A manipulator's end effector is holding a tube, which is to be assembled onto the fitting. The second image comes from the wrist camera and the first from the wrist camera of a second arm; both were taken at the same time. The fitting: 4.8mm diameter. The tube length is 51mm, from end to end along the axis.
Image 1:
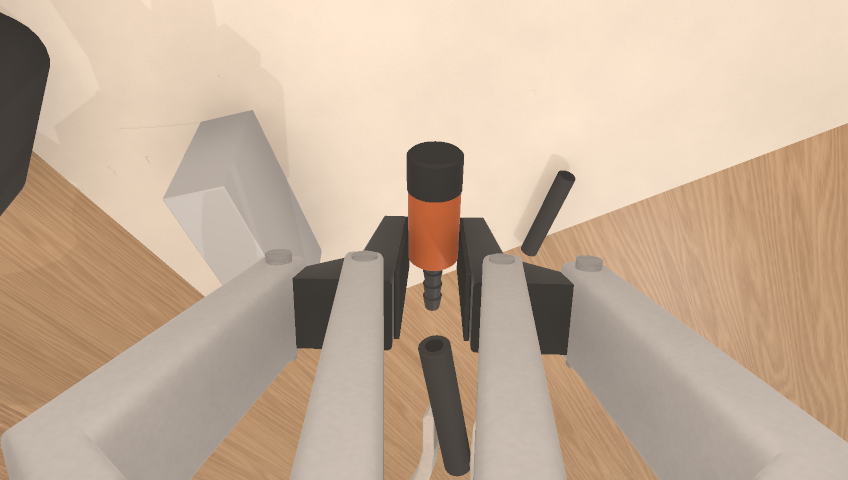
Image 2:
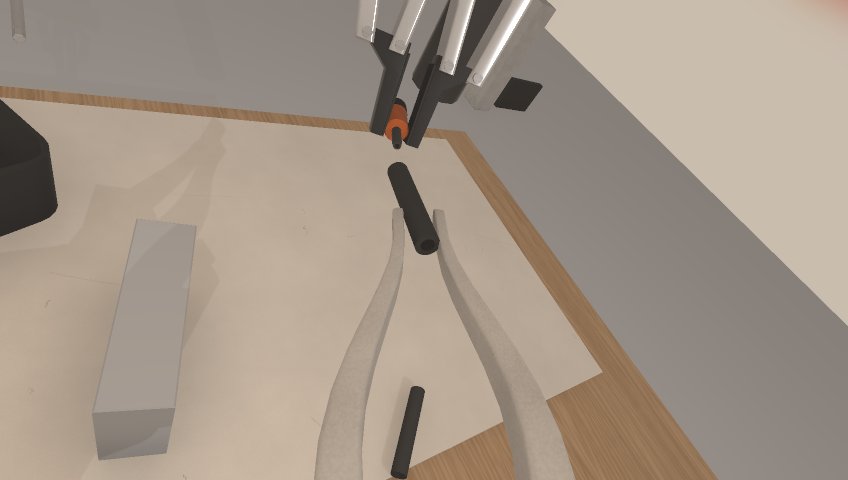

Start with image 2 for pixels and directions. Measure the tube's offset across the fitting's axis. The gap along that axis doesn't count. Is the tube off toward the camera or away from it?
away
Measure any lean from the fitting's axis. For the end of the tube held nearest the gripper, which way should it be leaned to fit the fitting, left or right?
left
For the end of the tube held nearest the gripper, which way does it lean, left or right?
right
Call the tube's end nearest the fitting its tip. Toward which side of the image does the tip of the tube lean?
Left
